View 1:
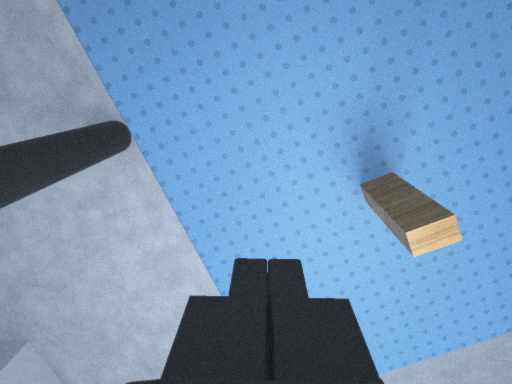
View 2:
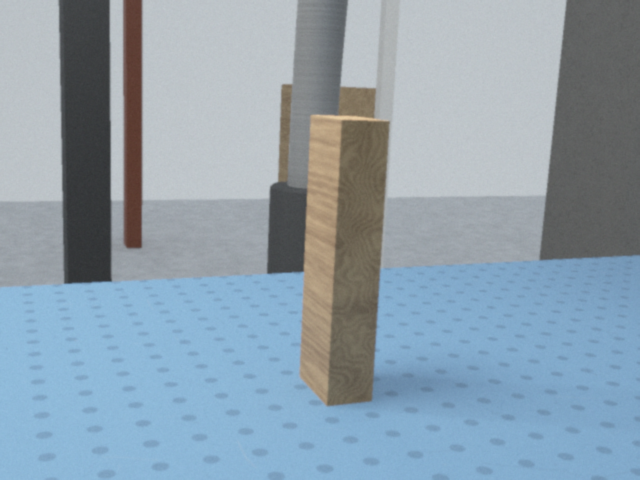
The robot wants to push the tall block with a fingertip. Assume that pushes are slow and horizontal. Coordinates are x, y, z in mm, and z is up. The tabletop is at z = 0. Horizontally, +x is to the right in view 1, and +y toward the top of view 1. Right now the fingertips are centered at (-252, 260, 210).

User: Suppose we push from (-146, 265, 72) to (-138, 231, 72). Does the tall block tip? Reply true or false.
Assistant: true
